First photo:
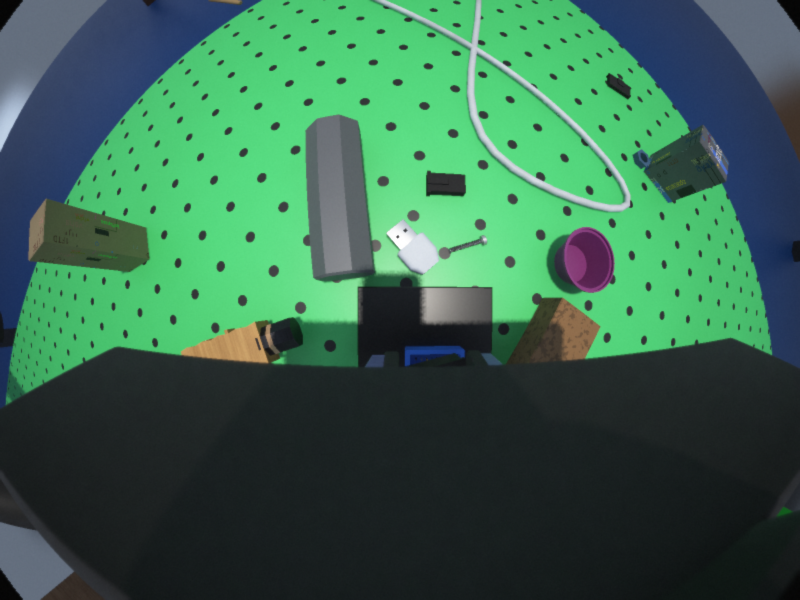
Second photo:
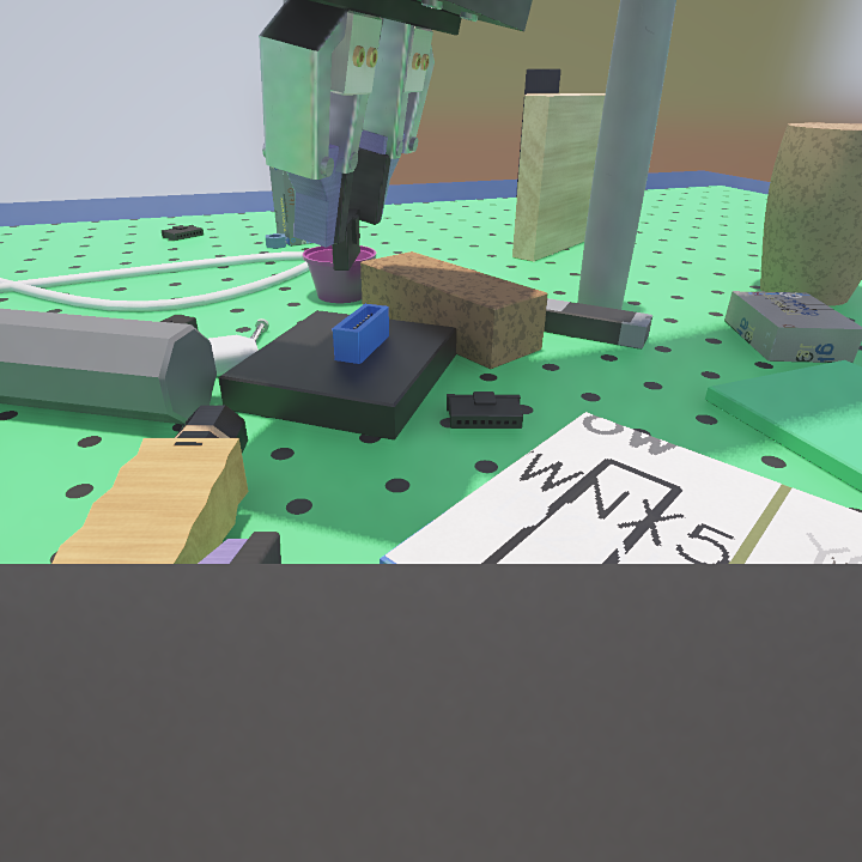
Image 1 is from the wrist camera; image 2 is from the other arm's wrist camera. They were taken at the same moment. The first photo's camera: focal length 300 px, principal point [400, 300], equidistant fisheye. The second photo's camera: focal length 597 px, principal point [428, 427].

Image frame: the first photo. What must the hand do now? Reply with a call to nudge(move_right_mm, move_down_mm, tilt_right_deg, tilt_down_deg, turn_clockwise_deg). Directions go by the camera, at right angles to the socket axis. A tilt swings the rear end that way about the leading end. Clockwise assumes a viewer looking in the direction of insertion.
nudge(4.9, 1.8, 0, 0, 15)
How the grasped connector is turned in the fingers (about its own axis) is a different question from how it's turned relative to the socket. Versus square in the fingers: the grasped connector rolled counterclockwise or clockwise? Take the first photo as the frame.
counterclockwise
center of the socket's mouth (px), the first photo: [435, 360]
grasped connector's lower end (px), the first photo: [429, 366]
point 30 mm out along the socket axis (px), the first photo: [444, 376]
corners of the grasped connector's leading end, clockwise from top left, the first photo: [399, 367], [455, 352], [458, 364], [402, 379]
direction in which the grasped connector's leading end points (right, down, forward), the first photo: [0.00, 0.00, 1.00]
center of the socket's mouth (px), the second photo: [361, 317]
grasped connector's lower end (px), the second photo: [347, 261]
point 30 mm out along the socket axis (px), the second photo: [357, 229]
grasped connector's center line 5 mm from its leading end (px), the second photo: [346, 245]
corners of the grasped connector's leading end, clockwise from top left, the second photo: [346, 252], [360, 252], [349, 271], [333, 270]
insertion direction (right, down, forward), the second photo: [-0.01, 0.86, 0.50]
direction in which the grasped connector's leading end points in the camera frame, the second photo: [-0.01, 0.86, 0.50]
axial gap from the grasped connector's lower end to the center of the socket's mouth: 20.6 mm
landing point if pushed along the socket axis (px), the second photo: [351, 321]
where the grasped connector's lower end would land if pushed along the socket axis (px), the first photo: [424, 356]
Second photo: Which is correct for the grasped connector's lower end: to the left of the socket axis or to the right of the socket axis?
left
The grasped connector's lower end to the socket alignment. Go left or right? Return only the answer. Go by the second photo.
right
